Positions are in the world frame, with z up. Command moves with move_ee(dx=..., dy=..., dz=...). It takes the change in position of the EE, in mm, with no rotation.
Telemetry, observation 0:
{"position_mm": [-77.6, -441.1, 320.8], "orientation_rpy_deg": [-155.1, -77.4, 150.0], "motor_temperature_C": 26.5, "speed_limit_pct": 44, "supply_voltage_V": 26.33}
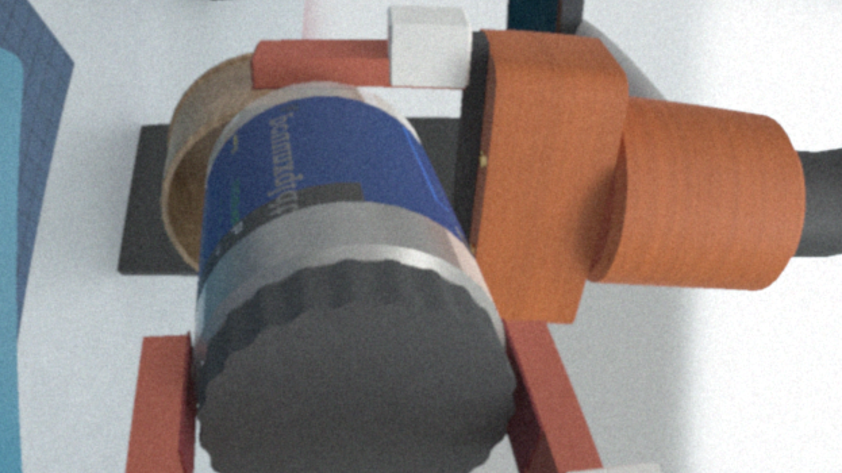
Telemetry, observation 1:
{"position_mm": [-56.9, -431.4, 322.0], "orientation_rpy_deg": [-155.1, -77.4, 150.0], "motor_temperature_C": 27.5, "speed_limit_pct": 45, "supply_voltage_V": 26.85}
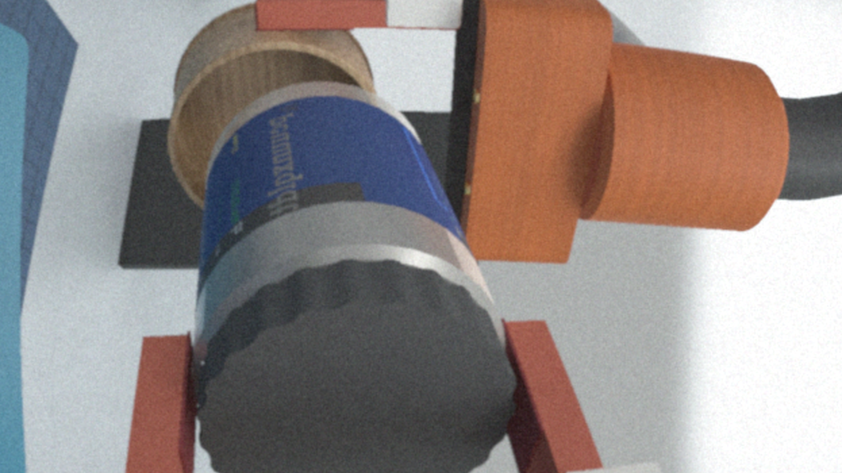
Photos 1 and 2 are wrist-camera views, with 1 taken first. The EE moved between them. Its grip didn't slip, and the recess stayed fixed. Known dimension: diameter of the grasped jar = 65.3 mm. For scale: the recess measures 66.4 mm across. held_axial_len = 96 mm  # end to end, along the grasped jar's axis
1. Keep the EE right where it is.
move_ee(dx=0.0, dy=0.0, dz=0.0)
